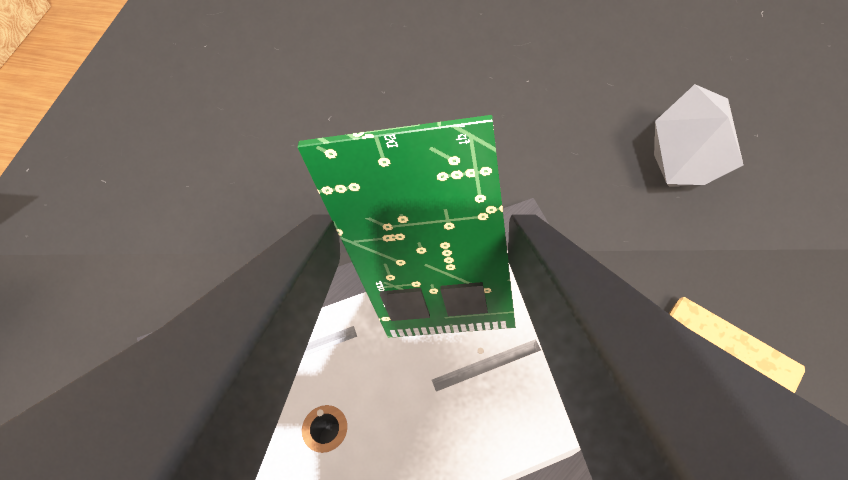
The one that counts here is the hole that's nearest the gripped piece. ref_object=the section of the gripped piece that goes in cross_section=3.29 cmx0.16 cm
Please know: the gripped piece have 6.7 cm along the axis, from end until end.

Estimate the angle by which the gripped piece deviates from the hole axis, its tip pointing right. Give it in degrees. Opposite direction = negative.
8
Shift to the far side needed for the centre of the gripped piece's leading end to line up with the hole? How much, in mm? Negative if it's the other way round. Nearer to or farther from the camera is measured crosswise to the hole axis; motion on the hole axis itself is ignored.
3
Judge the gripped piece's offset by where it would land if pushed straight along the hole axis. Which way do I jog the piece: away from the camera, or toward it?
away
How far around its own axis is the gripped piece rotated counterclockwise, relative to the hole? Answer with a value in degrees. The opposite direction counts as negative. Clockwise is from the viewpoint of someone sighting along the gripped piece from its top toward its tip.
-20
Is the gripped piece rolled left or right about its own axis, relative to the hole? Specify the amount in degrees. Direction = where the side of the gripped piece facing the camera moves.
left, 20°
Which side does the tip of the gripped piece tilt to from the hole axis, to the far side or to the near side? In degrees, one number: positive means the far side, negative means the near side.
-8
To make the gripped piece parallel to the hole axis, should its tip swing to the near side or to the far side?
far side
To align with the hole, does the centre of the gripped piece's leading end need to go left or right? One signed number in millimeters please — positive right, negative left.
10
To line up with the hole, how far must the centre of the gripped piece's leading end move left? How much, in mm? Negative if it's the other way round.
-10
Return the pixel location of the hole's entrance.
[486, 364]
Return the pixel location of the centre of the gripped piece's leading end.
[450, 330]
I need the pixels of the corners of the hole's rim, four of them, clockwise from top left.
[431, 379], [535, 338], [541, 350], [436, 391]
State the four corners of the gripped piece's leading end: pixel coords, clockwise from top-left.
[388, 332], [515, 322], [515, 328], [388, 338]
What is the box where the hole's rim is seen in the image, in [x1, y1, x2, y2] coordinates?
[431, 338, 541, 391]
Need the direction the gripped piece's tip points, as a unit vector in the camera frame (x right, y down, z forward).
[0.18, 0.62, 0.77]
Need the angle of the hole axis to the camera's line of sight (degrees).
18°
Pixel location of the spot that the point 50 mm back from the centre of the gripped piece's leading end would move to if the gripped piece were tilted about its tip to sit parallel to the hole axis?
[446, 228]
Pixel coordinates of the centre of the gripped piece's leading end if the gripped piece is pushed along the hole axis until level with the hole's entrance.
[452, 371]
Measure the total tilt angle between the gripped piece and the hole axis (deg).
11°
